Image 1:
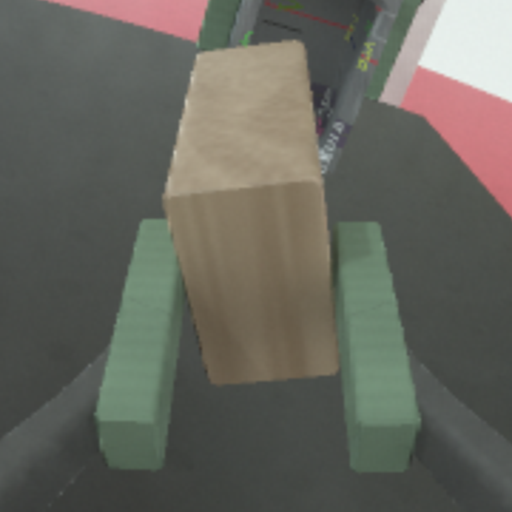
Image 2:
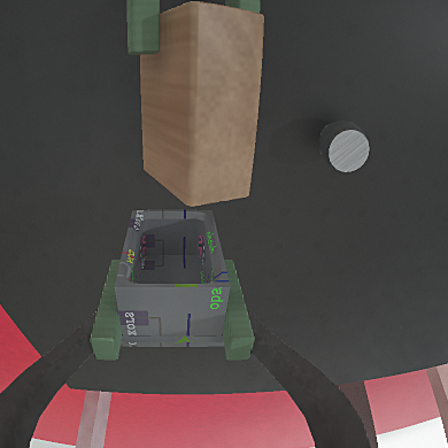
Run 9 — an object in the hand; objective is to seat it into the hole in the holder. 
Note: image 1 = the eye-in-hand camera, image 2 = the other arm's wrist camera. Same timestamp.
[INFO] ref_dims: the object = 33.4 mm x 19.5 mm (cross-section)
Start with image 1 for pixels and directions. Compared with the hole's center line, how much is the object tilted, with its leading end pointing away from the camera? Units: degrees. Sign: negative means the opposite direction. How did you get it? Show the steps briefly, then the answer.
If it were straight, the object would be seen about 26° from end-on
It's seen about 26° from end-on
Its rear end leans 26 - 26 = 0°
Answer: 0

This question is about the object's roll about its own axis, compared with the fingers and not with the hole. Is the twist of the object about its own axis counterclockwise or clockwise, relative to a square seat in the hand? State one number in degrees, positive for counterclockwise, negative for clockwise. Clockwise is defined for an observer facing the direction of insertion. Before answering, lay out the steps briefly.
Across its leading end, its midline runs from [211, 134] to [311, 122]
Square in the fingers, that would run from [211, 128] to [311, 129]
So it's rolled about 8° counterclockwise
Answer: 8

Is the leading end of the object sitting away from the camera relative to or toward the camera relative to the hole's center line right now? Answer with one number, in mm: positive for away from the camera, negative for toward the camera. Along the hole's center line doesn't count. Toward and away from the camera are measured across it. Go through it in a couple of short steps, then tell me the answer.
Image 1: leading end at [261, 128], hole at [299, 69]
Image 2: leading end at [191, 180], hole at [172, 240]
Let g be the gap along the axis, d the offset away from image 1's camera, and s the offset to the right in image 1
s ≈ -7.9 mm
In image 1 it looks 10.2 mm out along the axis: 0.37 g + 0.93 d + 0.06 s = 10.2
In image 2 it looks 18.2 mm out along the axis: 0.85 g + 0.5 d - 0.18 s = 18.2
Solving: g = 17.0 mm, d = 4.7 mm
Answer: 4.7

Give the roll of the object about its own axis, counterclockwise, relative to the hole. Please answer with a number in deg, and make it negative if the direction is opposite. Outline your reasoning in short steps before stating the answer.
Across its leading end, its midline runs from [211, 134] to [311, 122]
Matched to the hole, that would run from [212, 115] to [308, 141]
So it's rolled about 25° counterclockwise
Answer: 25
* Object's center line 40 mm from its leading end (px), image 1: [259, 254]
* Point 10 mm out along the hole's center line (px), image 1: [301, 88]
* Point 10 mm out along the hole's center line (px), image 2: [172, 211]
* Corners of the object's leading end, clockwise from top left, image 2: [143, 169], [193, 162], [249, 196], [189, 207]
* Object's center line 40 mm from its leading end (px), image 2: [194, 46]
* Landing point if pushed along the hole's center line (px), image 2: [190, 229]
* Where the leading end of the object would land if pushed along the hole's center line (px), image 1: [261, 92]
